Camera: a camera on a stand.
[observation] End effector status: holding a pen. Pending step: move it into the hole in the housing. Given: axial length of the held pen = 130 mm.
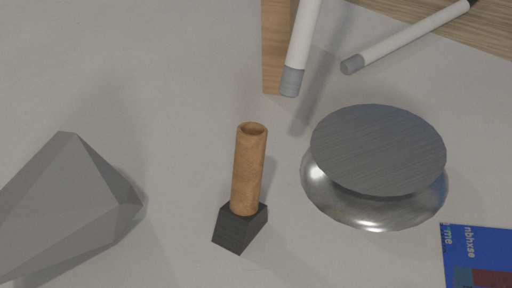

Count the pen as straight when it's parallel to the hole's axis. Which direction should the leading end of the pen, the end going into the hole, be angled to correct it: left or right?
right
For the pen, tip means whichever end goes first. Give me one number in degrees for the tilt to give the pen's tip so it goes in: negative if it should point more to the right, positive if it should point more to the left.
-5.9°
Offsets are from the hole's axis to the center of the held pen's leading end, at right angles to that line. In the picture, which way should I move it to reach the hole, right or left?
left
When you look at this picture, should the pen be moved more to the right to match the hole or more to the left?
left
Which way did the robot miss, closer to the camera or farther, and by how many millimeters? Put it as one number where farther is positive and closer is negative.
+18.0 mm
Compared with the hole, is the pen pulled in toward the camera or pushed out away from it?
Pushed out
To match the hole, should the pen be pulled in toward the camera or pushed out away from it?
Pulled in
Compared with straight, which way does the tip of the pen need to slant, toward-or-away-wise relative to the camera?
Away from the camera
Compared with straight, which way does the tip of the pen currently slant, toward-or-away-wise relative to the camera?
Toward the camera
